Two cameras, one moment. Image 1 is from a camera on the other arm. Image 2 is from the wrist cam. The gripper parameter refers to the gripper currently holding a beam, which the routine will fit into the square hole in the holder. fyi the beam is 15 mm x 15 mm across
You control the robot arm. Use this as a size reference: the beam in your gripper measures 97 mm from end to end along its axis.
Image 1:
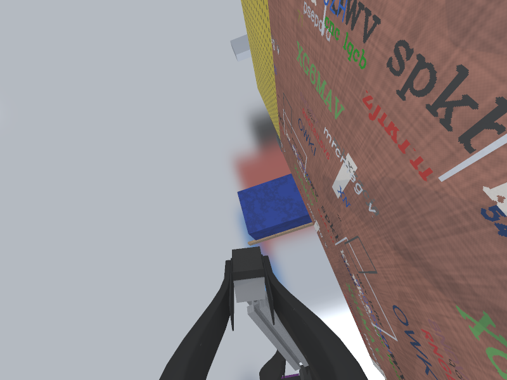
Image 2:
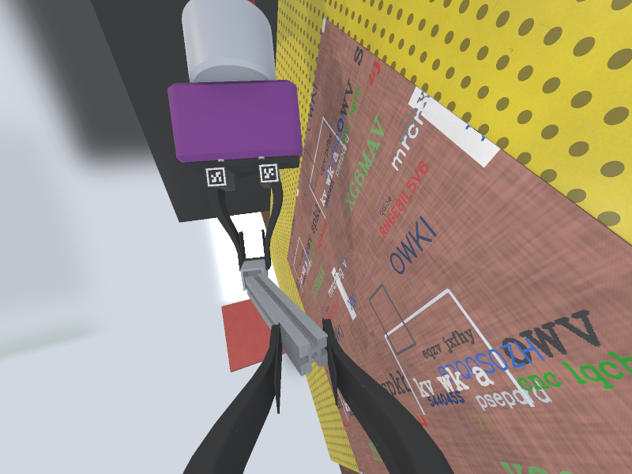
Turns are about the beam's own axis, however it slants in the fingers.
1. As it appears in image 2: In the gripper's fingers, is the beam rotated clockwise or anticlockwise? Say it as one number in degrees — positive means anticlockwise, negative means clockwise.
0
